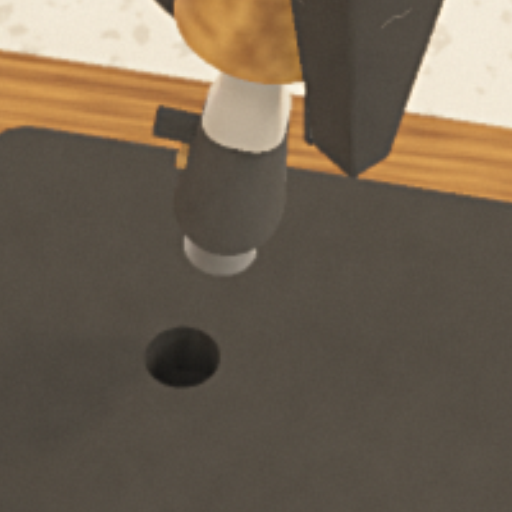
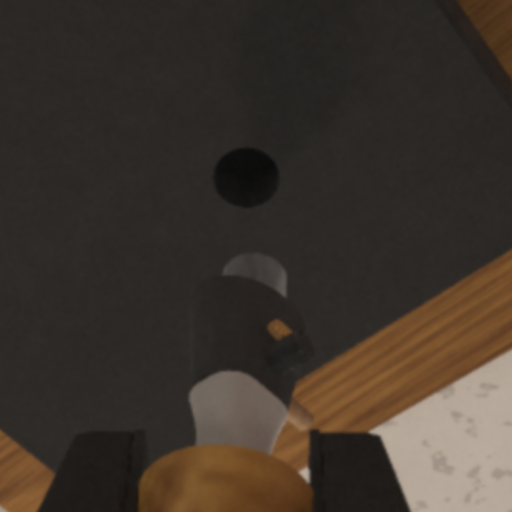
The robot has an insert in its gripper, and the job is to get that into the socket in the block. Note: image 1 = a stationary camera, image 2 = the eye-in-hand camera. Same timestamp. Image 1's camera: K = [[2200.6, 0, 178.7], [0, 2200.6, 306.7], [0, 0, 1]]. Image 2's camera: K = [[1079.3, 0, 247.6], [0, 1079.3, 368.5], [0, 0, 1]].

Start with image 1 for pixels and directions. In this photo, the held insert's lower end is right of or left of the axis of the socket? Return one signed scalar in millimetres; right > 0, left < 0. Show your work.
Leading end at (219, 249), socket at (182, 357)
Gap along the axis ≈ 12.4 mm
Pushed straight in, it lands at (221, 322)
Its miss has a component of 40.3 px right
Scale that way ≈ 9.32 px/mm
Offset = 40.3 / 9.32 = 4.3 mm
=> +4.3

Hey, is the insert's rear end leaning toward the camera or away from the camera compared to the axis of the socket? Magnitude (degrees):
Away, 1 degree

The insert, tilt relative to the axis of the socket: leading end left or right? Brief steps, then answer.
Leading end at (219, 249)
30 mm back along its center line: (260, 41)
If it were straight, that would be at (213, 44)
The difference has a component of 47.3 px right
At about 10.79 px/mm, that's 47.3 / 10.79 = 4.4 mm
Its rear end leans asin(4.4 / 30) = 8° that way, so its leading end points left
=> Left

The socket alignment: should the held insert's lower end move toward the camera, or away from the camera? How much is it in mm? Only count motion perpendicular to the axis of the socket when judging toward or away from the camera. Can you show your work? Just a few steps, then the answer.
Image 1: leading end at (219, 249), socket at (182, 357)
Image 2: leading end at (254, 276), socket at (246, 178)
Let g be the gap along the axis, d the offset away from image 1's camera, and s the offset to the right in image 1
s ≈ 4.3 mm
In image 1 it looks 10.9 mm out along the axis: 0.59 g + 0.8 d - 0.01 s = 10.9
In image 2 it looks 1.2 mm across the axis (right is positive): 0.82 d - 0.57 s = 1.2
Solving: g = 12.5 mm, d = 4.5 mm
=> Toward, 4.5 mm
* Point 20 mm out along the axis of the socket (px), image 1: (176, 237)
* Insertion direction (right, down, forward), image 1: [0.03, 0.61, 0.79]
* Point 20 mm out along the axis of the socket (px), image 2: (244, 267)
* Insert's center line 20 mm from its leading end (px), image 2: (239, 402)
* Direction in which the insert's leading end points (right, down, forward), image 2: [0.08, -0.71, 0.70]
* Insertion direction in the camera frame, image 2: [0.01, -0.62, 0.79]
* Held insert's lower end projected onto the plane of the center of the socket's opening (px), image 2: (255, 222)

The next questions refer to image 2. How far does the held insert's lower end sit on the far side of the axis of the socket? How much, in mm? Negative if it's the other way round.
+6.1

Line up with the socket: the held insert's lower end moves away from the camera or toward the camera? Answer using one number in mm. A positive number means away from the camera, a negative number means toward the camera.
-6.1

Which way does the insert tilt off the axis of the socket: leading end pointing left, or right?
Right
